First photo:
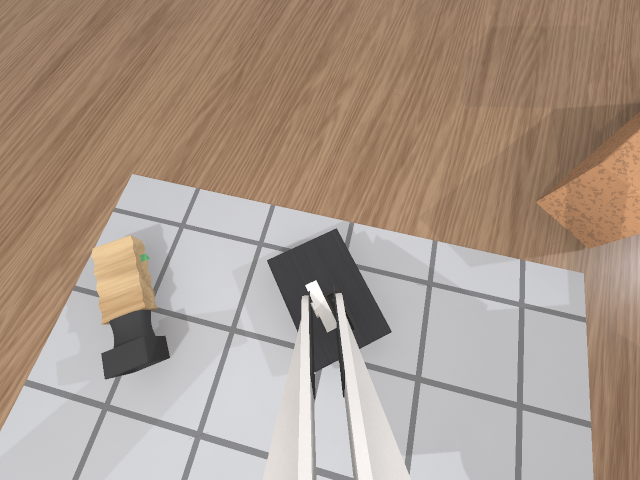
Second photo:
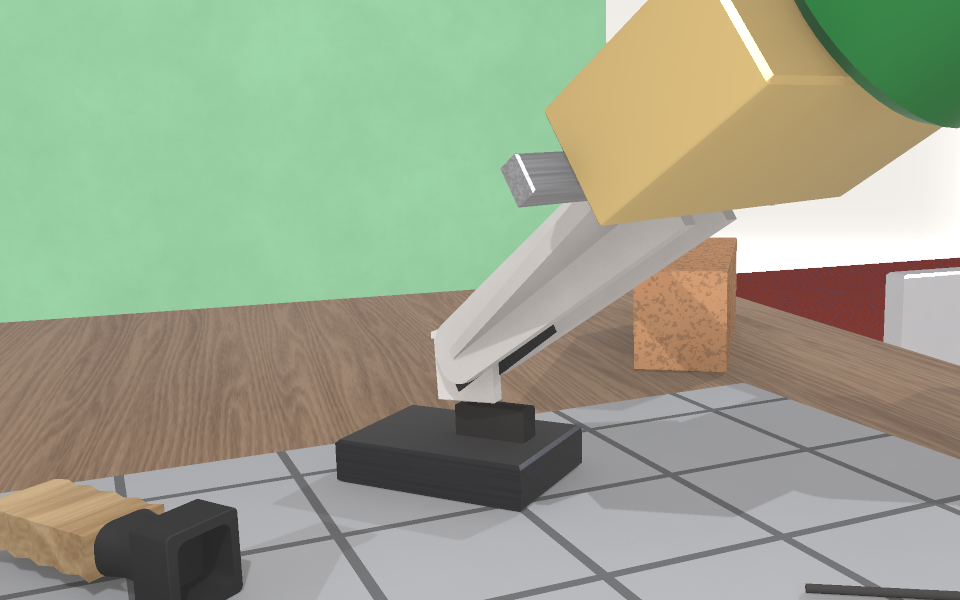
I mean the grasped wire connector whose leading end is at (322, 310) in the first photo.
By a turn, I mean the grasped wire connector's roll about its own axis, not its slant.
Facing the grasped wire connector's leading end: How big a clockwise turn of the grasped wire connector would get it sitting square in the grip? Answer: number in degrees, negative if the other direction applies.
-22

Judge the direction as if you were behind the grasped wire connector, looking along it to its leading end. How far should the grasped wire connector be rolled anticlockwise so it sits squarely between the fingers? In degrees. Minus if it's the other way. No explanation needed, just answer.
-22
